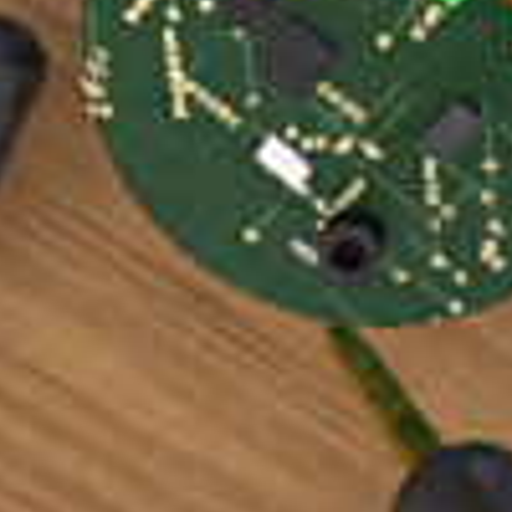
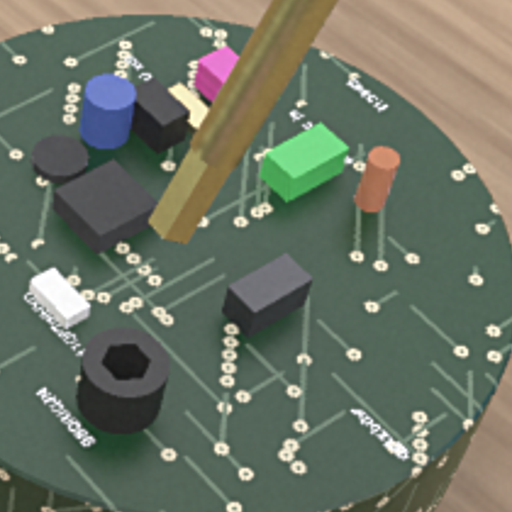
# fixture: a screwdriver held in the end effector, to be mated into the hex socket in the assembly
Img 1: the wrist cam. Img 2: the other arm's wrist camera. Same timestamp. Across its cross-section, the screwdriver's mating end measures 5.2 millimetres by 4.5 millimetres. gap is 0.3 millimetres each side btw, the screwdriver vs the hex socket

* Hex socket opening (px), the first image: (348, 255)
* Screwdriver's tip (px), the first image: (339, 339)
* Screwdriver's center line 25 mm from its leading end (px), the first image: (371, 383)
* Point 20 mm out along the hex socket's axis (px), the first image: (330, 313)
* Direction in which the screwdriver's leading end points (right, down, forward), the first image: [-0.28, -0.13, 0.95]
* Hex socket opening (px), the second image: (126, 361)
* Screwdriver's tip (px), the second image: (169, 228)
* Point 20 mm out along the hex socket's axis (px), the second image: (149, 243)
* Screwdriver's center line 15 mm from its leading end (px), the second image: (238, 112)
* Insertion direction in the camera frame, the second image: [-0.04, 0.59, 0.81]
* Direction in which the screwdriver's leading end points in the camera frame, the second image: [-0.35, 0.67, 0.66]
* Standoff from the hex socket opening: 24.4 mm
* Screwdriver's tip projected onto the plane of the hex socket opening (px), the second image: (138, 375)
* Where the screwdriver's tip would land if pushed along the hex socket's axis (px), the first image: (360, 265)
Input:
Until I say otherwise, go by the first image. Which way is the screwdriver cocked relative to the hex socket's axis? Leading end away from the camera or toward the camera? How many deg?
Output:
17° away
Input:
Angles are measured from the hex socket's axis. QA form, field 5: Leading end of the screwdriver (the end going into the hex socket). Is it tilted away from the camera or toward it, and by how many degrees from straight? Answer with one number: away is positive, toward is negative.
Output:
17°
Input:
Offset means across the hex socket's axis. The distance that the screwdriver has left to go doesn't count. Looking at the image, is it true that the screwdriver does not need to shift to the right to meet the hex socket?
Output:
Yes
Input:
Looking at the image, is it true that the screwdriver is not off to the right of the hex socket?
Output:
No
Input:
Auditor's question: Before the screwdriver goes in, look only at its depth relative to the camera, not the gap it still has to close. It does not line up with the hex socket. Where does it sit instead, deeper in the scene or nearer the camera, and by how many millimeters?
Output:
Deeper in the scene, 1.0 mm
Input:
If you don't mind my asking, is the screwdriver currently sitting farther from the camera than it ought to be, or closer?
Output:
farther
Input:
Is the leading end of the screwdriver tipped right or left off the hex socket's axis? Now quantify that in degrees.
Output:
11° left
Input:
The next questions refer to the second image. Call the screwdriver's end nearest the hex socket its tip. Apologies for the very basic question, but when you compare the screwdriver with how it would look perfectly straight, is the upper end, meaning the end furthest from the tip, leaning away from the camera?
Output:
Yes
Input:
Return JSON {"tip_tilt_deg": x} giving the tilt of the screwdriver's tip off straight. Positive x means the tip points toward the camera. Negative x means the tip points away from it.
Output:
{"tip_tilt_deg": 13}
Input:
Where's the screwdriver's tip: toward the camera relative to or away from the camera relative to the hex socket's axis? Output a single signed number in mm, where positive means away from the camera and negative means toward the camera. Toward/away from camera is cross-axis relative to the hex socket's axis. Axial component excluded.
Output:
-1.6
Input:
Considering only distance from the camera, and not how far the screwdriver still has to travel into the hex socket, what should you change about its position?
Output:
Move it farther from the camera
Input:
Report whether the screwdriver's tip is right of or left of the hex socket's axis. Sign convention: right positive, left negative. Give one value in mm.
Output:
1.7
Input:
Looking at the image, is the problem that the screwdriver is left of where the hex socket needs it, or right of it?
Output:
It's right of it.
